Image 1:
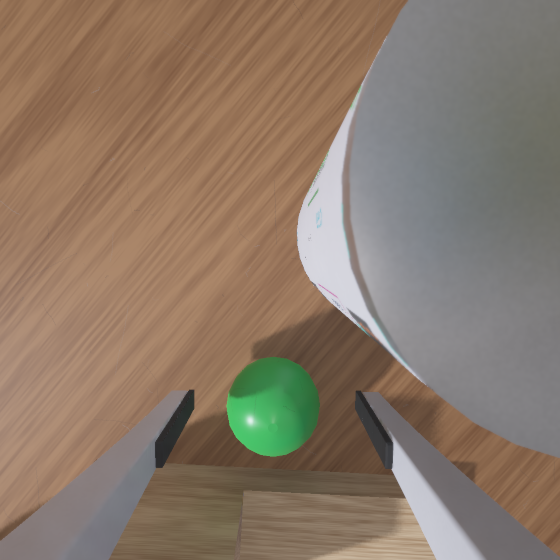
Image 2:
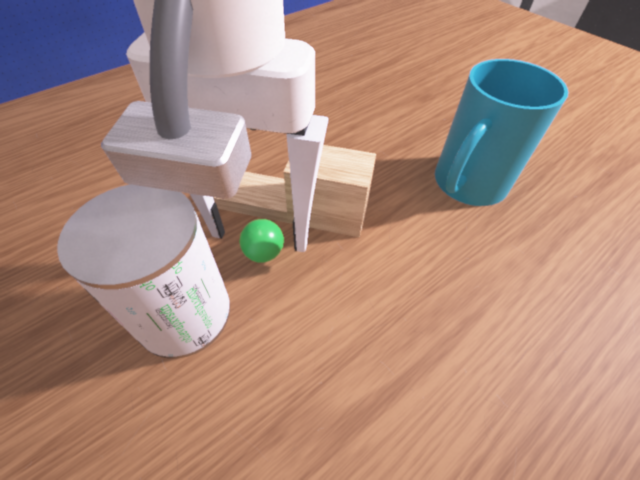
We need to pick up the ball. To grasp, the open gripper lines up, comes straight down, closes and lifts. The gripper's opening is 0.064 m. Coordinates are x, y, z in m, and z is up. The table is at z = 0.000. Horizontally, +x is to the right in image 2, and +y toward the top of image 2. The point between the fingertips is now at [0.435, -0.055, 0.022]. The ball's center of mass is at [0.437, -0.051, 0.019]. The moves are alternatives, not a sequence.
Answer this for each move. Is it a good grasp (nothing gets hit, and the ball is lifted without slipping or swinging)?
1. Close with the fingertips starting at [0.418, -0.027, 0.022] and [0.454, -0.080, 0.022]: Yes.
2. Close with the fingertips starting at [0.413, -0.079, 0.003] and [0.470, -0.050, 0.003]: No.
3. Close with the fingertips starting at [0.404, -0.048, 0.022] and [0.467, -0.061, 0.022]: Yes.
